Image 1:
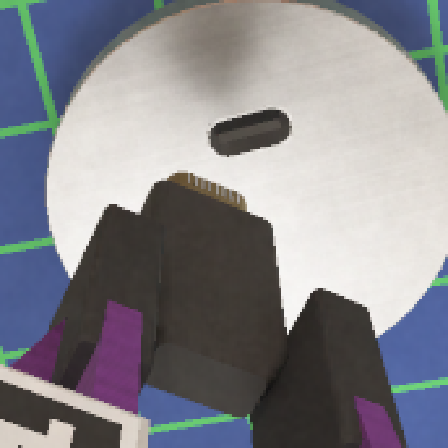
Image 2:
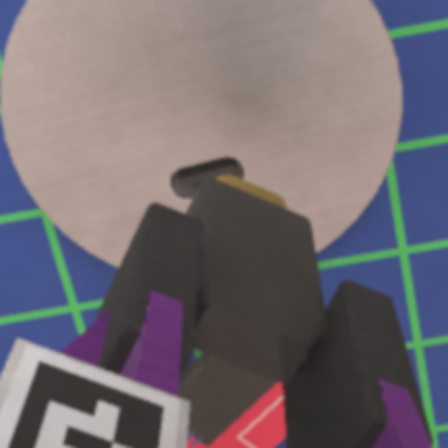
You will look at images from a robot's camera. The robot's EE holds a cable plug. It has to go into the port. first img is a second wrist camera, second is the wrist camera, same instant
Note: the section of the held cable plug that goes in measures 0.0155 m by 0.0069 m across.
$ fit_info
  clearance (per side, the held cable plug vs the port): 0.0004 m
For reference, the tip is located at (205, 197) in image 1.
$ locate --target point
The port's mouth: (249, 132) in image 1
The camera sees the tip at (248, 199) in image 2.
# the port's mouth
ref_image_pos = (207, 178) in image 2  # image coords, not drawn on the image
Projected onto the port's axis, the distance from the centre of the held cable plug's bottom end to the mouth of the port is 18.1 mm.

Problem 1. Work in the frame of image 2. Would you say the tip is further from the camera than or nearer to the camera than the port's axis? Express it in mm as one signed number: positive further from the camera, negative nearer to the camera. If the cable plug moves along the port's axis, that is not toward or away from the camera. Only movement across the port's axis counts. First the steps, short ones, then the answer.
Image 2: tip at (248, 199), port at (207, 178)
Image 1: tip at (205, 197), port at (249, 132)
Let g be the gap along the axis, d the offset away from image 2's camera, and s the offset to the right in image 2
s ≈ 8.4 mm
In image 2 it looks 3.4 mm out along the axis: 0.45 g + 0.89 d - 0.05 s = 3.4
In image 1 it looks 10.4 mm out along the axis: 0.4 g - 0.9 d - 0.15 s = 10.4
Solving: g = 18.2 mm, d = -4.9 mm
=> -4.9
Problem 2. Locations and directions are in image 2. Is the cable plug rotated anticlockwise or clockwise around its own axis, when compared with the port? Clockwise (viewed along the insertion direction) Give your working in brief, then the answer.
Across its tip, its midline runs from (211, 184) to (284, 215)
Matched to the port, that would run from (209, 209) to (287, 189)
So it's rolled about 40° clockwise
=> clockwise
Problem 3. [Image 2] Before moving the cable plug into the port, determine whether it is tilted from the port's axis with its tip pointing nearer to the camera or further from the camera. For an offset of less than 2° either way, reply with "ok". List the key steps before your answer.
If it were straight, the cable plug would be seen about 28° from end-on
It's seen about 25° from end-on
Its rear end leans 28 - 25 = 3° nearer to the camera, so its tip points further from the camera
=> further
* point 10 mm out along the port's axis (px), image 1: (252, 154)
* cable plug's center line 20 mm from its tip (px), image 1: (205, 262)
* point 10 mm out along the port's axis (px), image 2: (205, 200)
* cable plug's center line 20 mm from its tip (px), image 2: (248, 251)
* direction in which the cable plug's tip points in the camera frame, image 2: [0.00, -0.28, 0.96]
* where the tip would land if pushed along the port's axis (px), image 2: (247, 159)
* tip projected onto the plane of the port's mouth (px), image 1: (205, 153)
